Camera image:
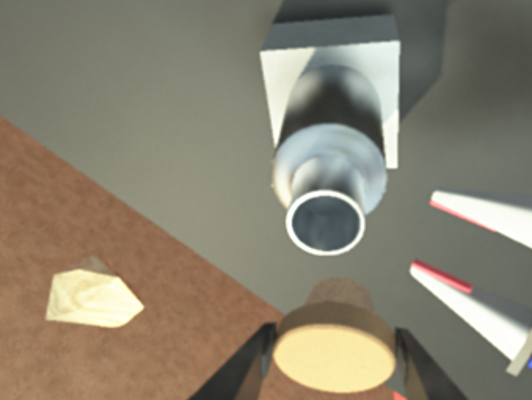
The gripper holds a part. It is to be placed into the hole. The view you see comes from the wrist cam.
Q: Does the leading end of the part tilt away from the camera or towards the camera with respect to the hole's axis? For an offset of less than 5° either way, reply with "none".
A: towards
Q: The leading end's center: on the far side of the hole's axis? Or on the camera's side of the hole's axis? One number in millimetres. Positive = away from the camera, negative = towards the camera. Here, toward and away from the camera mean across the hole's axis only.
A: +6.7
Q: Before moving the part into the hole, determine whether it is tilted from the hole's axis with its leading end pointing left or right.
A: right
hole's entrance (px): (325,224)
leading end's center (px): (341,297)
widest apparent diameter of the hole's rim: 71 px
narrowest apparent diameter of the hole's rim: 58 px
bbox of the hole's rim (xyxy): [290, 194, 361, 252]
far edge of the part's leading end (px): (339,316)
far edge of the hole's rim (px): (324,252)
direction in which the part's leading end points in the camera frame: [0.12, -0.76, 0.64]
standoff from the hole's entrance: 38.0 mm
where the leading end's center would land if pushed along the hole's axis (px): (342,237)
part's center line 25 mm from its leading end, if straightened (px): (339,347)
